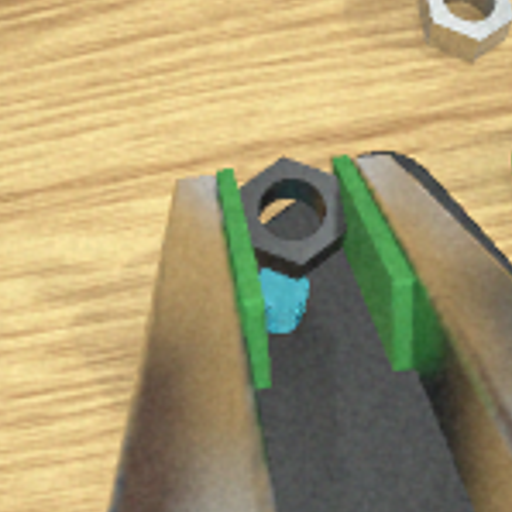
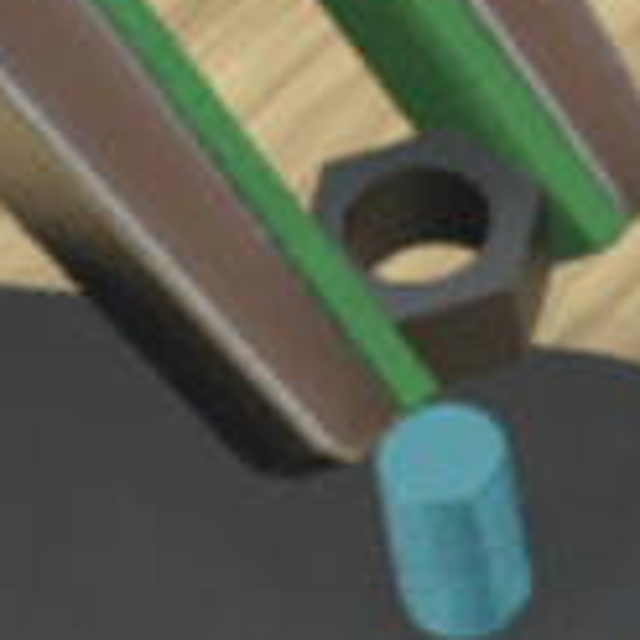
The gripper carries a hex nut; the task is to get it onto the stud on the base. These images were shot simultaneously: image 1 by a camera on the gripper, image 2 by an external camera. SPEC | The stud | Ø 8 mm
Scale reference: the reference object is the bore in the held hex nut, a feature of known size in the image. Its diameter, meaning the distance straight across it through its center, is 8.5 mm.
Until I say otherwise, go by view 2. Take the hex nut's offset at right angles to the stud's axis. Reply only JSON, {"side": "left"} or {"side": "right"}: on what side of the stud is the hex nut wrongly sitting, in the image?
{"side": "right"}
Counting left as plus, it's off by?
-1.0 mm
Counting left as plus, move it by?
1.0 mm
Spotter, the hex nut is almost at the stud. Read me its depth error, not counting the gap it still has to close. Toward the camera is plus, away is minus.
+2.4 mm
